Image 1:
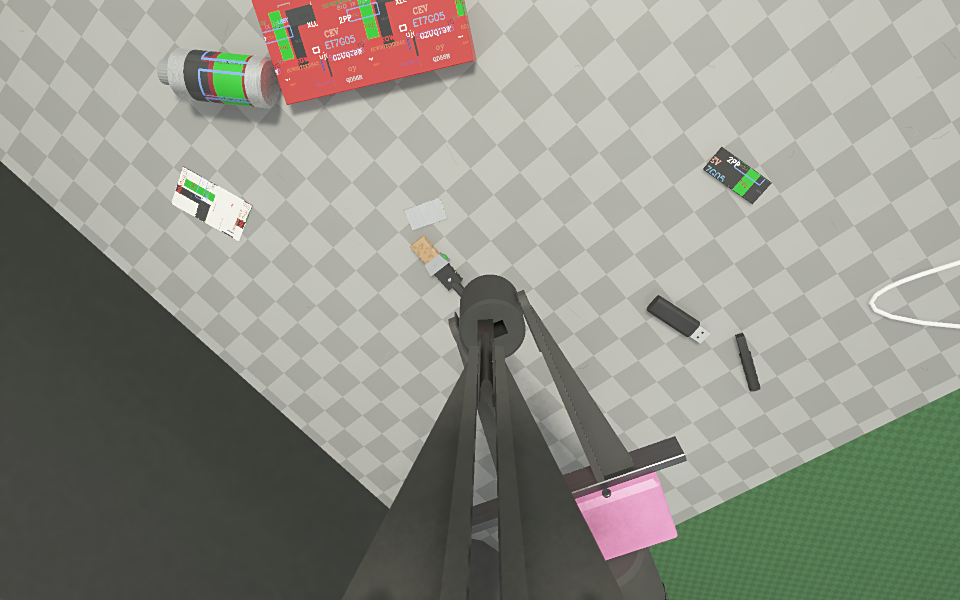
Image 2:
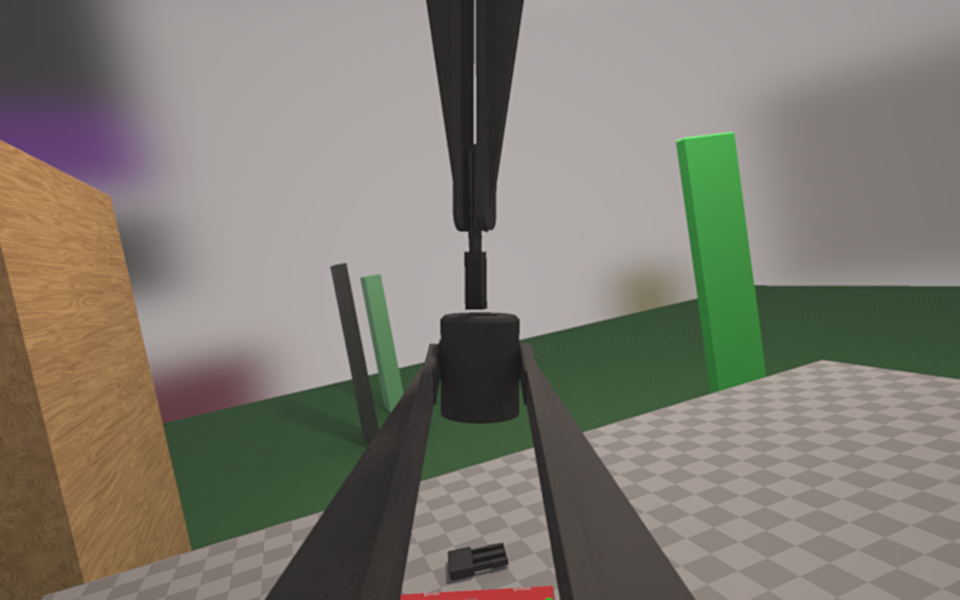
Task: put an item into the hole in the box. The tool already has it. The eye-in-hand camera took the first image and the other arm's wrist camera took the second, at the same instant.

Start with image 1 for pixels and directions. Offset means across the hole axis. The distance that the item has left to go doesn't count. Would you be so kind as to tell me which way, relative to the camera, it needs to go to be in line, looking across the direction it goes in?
Away from the camera
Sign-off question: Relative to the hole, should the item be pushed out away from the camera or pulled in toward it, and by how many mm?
Out away from the camera, 2.5 mm
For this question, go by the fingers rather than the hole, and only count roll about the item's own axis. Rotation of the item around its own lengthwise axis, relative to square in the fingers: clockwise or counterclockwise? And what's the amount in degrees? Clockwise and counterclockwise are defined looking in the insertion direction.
Counterclockwise, 4°
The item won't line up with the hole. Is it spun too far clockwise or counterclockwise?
It's spun 19° too far clockwise.
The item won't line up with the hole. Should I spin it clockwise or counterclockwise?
Spin it 19° counterclockwise.
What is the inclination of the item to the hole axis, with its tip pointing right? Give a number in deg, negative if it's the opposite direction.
1
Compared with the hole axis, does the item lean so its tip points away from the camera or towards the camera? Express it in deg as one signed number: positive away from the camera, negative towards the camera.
1
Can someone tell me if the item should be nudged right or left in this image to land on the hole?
It should be nudged right.
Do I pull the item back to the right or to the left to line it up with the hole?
right
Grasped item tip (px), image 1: (485, 326)
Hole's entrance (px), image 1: (498, 329)
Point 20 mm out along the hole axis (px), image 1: (500, 350)
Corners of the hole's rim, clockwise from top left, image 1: (487, 325), (502, 319), (508, 333), (493, 338)
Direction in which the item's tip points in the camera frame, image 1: [0.00, -0.33, 0.94]
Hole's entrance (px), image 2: (487, 315)
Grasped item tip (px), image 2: (476, 309)
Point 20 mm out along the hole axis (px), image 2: (487, 257)
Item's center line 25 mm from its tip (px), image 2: (475, 238)
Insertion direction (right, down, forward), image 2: [0.00, 1.00, 0.07]
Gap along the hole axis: 1.6 mm
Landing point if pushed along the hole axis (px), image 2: (476, 314)
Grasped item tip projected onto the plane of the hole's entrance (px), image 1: (485, 324)
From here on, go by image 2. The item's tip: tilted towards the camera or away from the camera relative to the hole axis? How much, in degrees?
Towards, 1°
